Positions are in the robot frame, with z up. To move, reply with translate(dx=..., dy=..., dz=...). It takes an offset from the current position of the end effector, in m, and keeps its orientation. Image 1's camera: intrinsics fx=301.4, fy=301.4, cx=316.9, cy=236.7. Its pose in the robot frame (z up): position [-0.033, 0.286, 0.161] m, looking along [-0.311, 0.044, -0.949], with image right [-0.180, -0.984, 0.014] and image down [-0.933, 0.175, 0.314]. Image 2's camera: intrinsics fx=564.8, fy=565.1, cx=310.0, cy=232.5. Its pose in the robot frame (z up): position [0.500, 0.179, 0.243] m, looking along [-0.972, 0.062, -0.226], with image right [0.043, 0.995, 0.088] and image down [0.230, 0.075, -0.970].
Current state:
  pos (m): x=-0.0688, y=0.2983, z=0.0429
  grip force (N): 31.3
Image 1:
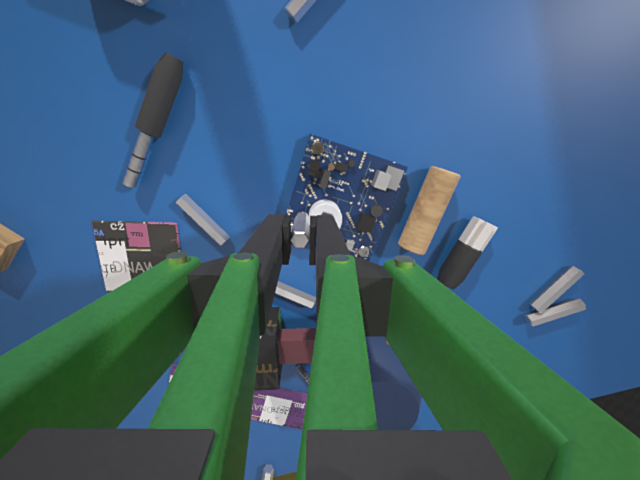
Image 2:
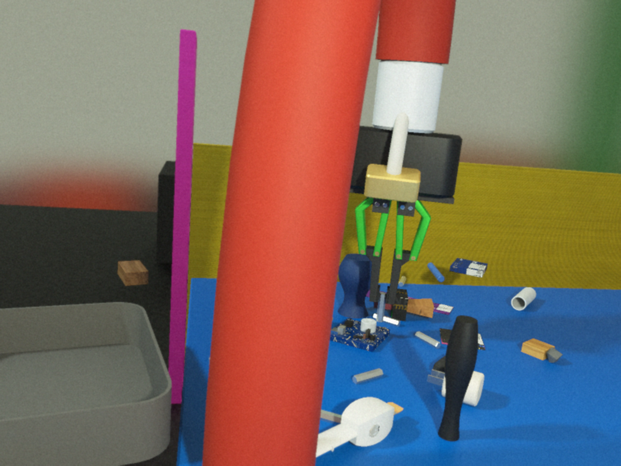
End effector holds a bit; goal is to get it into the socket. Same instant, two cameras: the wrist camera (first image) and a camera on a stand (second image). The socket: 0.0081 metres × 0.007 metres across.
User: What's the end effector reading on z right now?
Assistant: 0.0429 m
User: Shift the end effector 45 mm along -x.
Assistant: translate(dx=-0.0450, dy=0.0000, dz=0.0000)
